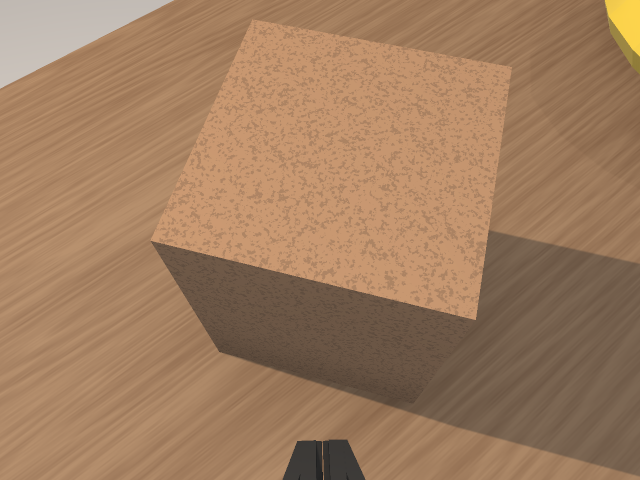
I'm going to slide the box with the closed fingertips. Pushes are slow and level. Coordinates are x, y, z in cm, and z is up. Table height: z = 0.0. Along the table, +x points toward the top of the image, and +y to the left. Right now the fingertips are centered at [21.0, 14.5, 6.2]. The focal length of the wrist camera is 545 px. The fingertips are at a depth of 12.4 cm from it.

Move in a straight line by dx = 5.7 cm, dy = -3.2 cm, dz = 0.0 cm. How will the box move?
It slides, and turns counterclockwise by about 35° (seen from above).

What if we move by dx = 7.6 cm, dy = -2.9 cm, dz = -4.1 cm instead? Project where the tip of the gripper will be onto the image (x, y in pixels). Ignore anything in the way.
[403, 237]

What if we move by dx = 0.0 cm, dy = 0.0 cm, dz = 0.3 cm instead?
[322, 449]
